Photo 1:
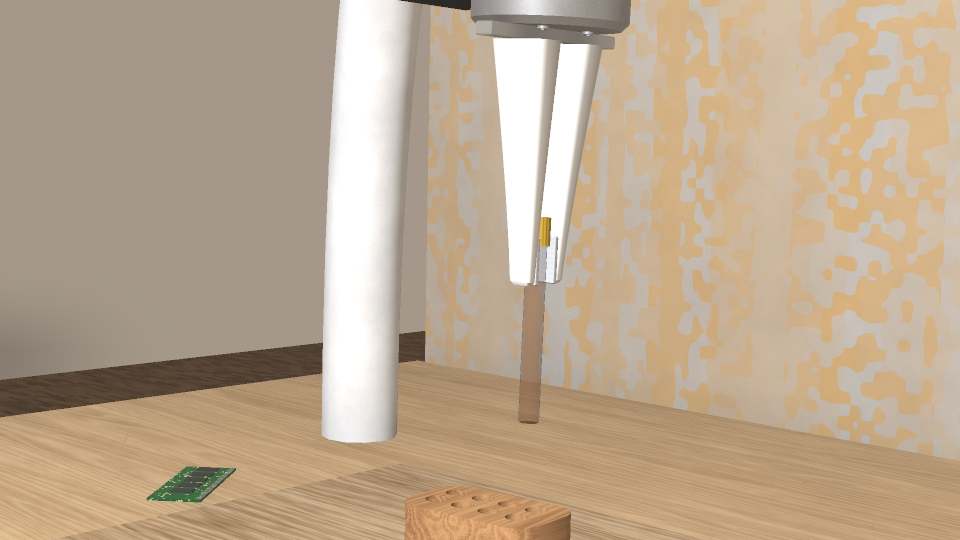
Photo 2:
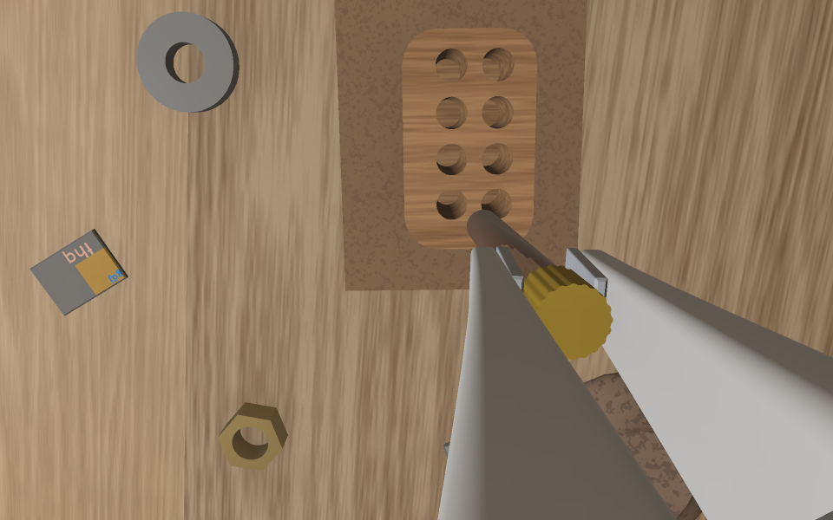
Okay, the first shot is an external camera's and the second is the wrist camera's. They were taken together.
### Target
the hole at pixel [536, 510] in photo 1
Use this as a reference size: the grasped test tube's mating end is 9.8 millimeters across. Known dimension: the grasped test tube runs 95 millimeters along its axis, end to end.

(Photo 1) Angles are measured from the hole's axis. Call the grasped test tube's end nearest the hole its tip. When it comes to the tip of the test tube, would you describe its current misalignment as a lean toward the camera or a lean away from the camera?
Toward
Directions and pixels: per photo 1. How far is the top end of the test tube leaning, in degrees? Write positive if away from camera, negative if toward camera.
+2.5°
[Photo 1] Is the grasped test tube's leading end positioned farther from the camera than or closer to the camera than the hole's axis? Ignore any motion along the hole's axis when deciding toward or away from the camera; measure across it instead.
closer
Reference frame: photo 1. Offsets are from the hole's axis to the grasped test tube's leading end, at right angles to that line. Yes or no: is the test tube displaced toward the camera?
Yes
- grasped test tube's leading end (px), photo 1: (528, 422)
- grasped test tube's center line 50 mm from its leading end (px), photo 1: (533, 314)
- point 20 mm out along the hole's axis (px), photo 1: (537, 468)
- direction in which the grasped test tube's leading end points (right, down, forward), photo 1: [-0.04, 1.00, 0.05]
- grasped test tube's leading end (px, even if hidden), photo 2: (482, 225)
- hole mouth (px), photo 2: (496, 204)
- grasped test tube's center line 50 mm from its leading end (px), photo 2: (515, 260)
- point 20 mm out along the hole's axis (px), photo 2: (503, 211)
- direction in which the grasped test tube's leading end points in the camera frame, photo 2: [-0.05, -0.21, 0.98]
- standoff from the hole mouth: 43.6 mm
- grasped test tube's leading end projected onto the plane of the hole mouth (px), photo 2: (471, 206)
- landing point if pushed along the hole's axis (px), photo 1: (526, 514)
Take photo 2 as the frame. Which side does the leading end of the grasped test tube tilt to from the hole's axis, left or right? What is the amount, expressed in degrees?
left, 2.8 degrees
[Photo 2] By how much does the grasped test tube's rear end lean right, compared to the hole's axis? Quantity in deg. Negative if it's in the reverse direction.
+2.8
